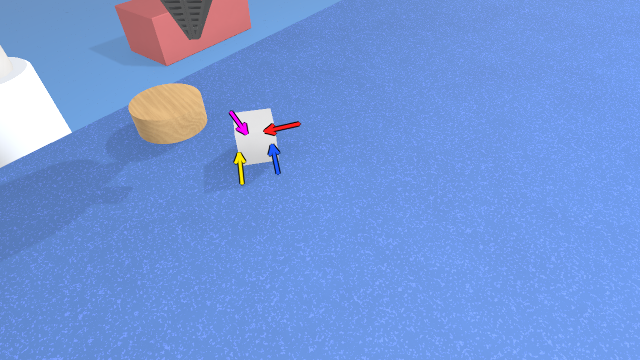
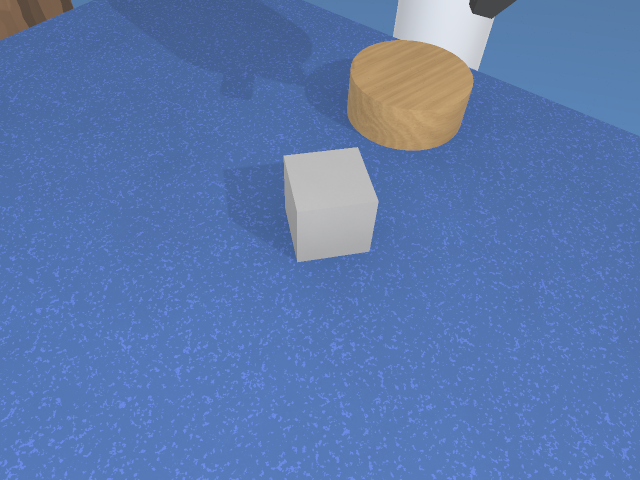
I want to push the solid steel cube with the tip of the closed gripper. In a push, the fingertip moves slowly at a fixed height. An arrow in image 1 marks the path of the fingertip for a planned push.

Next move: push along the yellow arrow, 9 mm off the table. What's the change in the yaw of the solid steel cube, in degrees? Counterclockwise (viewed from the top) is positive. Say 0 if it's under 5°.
-14
